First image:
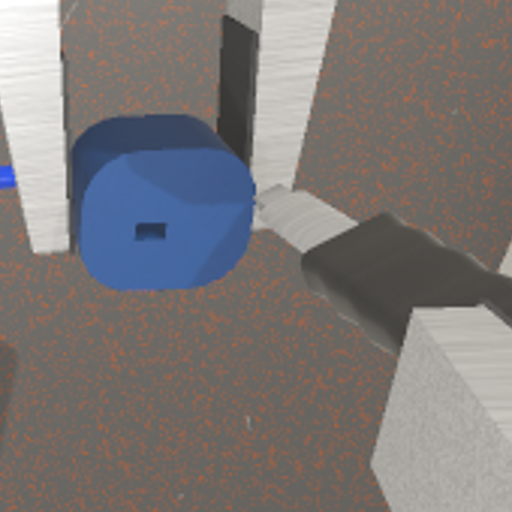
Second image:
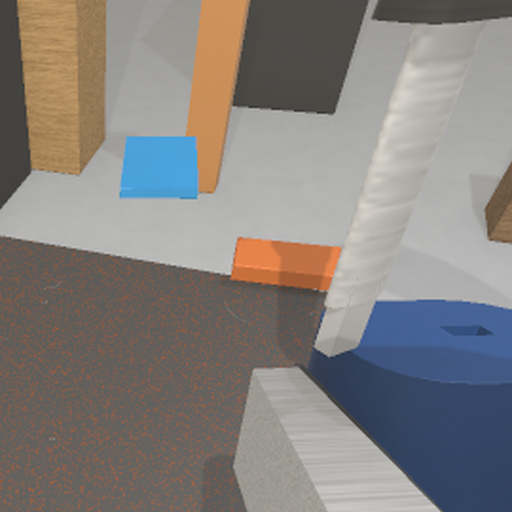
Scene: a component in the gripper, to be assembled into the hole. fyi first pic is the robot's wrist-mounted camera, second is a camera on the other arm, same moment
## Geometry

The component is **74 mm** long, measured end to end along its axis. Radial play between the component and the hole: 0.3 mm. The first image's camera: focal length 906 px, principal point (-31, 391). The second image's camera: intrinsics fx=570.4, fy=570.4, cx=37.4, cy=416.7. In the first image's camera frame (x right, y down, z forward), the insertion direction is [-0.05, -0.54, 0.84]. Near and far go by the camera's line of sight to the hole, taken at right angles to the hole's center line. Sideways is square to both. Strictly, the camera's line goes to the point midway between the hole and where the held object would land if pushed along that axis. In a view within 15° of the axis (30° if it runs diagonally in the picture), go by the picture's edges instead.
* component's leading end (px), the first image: (268, 196)
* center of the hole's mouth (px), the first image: (150, 231)
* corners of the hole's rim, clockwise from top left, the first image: (135, 223), (166, 222), (165, 239), (134, 240)
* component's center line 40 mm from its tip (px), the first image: (409, 291)
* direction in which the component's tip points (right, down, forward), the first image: [-0.05, -0.43, 0.90]
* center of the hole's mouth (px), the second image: (466, 330)
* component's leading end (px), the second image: (335, 347)
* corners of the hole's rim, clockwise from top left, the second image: (439, 326), (480, 325), (495, 335), (452, 335)
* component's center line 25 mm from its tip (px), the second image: (439, 55)
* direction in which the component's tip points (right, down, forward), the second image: [0.03, 0.77, 0.63]
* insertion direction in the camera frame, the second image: [0.02, 0.85, 0.53]
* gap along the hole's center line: 0.4 mm
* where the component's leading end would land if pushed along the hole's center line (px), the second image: (334, 351)
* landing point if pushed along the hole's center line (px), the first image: (267, 195)
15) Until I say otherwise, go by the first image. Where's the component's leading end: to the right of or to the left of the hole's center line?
right
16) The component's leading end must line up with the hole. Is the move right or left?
left
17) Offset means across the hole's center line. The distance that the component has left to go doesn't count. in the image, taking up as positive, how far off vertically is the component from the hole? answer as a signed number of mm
+5.1 mm
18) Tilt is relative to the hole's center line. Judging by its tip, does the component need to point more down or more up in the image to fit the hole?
up
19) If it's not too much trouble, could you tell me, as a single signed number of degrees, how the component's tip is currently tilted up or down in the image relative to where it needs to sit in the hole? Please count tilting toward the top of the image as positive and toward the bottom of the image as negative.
-8°
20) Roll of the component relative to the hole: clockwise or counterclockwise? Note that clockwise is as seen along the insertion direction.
counterclockwise
